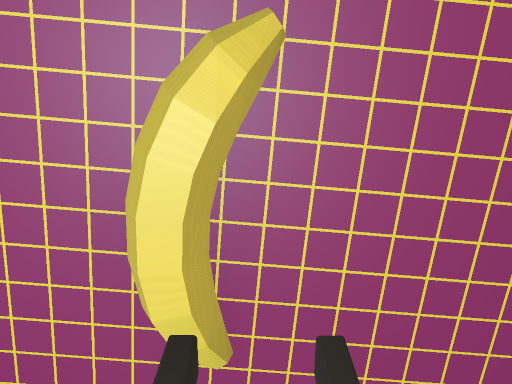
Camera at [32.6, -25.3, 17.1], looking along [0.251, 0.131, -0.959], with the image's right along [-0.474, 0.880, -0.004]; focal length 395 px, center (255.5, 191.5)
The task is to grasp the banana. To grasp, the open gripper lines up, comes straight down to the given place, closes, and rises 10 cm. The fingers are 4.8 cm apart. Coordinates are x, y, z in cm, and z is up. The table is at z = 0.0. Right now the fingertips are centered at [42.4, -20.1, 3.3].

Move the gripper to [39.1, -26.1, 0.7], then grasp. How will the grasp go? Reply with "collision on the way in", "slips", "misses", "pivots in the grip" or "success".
success

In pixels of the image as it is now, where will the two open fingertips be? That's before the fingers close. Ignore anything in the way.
[116, 204] and [226, 204]

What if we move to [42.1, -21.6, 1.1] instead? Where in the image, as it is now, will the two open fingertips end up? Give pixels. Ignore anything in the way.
[179, 305] and [283, 305]

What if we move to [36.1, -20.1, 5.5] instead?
[274, 255] and [424, 256]

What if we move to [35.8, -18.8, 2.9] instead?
[305, 235] and [429, 236]
